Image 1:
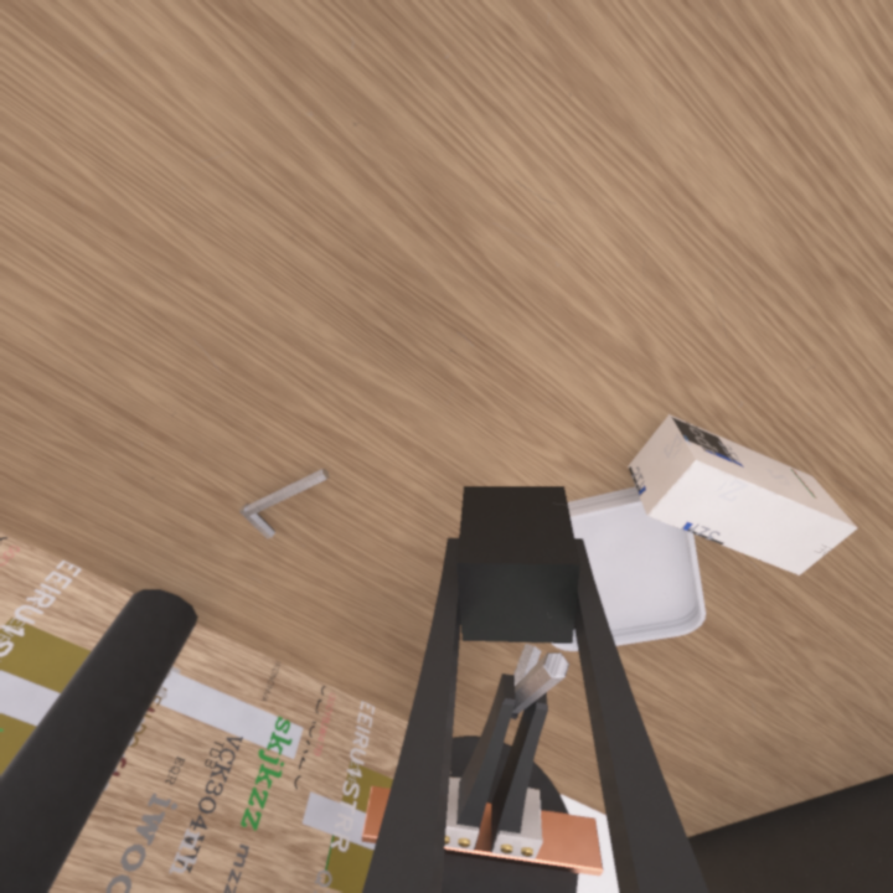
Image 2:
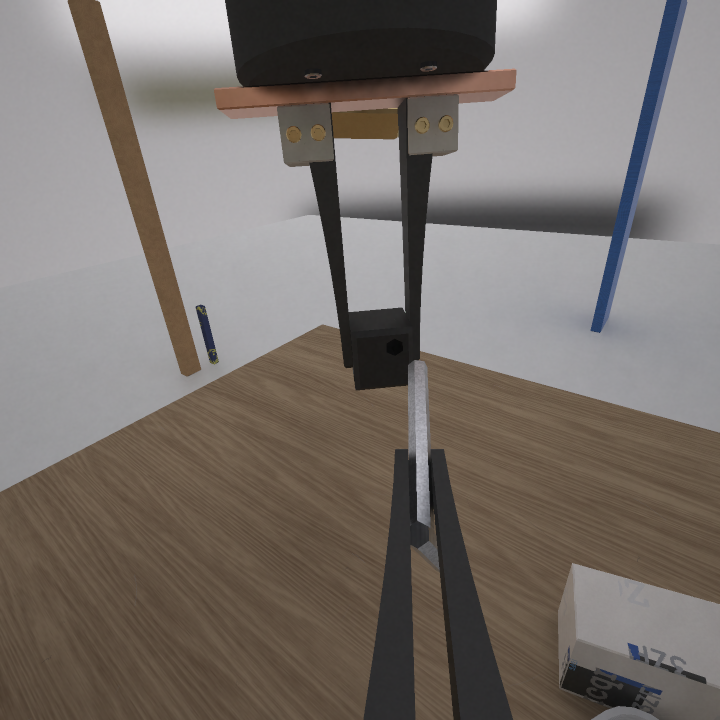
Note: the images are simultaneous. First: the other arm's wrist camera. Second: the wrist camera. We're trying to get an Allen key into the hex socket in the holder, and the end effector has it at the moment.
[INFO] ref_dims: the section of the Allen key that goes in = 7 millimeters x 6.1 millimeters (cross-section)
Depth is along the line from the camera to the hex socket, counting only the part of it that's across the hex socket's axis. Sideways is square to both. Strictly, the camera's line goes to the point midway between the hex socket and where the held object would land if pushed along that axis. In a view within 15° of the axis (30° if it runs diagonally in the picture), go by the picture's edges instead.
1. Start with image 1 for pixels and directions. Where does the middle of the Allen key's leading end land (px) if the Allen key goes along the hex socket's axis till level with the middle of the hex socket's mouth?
(559, 620)
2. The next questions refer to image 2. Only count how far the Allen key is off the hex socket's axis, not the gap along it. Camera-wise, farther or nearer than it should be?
Farther
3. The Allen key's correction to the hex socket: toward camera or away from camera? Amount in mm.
Toward camera, 2.4 mm.
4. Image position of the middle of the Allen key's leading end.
(417, 365)
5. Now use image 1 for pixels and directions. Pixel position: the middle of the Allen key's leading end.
(556, 664)
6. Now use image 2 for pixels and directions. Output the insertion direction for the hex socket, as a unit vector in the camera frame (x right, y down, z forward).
[-0.08, -0.42, 0.90]
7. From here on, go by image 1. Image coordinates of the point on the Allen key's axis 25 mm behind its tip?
(534, 684)
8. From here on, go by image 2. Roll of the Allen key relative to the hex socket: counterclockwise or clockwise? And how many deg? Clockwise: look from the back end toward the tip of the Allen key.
21 degrees counterclockwise
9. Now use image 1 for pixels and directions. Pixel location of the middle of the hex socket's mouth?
(534, 622)
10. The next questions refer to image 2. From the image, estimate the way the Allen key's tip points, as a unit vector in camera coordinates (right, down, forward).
[0.07, -0.74, 0.67]
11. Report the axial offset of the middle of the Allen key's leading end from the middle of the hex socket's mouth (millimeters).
16.3
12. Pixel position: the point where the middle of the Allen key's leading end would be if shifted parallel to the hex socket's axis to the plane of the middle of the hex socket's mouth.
(409, 347)
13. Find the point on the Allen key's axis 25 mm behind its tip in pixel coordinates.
(419, 424)
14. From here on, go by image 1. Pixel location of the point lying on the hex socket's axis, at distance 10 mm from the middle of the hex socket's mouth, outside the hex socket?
(533, 649)
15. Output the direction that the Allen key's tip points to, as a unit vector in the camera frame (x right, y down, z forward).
[0.08, -0.59, -0.80]
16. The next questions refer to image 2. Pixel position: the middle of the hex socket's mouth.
(394, 347)
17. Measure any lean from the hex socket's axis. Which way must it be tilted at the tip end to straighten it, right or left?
left
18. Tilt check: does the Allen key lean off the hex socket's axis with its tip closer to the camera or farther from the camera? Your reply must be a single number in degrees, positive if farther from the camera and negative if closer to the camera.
-18
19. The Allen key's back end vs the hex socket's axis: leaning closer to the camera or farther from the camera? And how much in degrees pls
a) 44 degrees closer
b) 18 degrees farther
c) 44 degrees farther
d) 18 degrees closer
b
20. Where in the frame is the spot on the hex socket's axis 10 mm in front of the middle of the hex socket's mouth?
(398, 358)
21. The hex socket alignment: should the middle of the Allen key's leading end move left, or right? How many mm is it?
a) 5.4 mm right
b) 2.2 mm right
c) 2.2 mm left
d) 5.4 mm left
d
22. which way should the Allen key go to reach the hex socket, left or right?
left
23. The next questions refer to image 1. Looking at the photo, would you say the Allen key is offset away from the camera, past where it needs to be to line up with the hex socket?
Yes
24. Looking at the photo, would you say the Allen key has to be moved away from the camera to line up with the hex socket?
No
